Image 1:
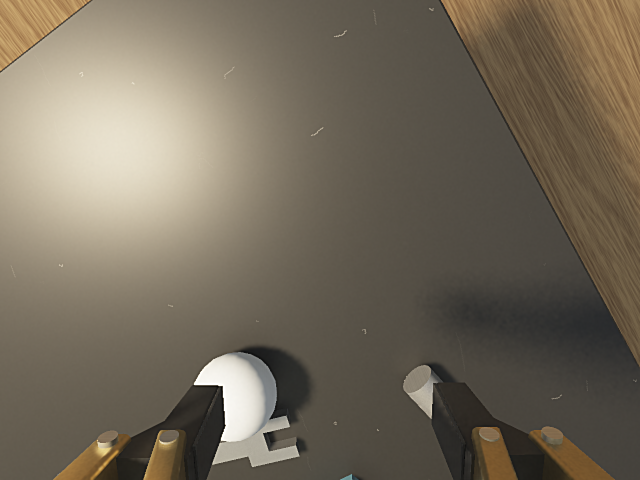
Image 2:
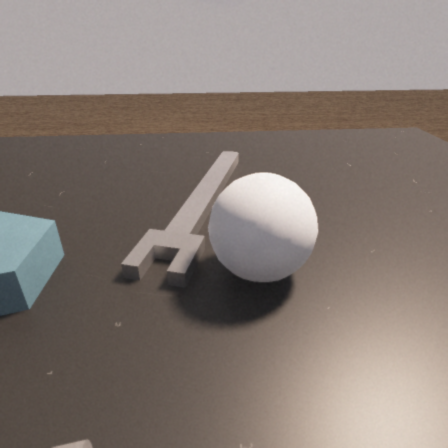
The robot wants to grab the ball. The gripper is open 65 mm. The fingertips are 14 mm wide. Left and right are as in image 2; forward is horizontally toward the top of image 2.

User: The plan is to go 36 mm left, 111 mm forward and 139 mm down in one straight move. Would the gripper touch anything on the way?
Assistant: Yes
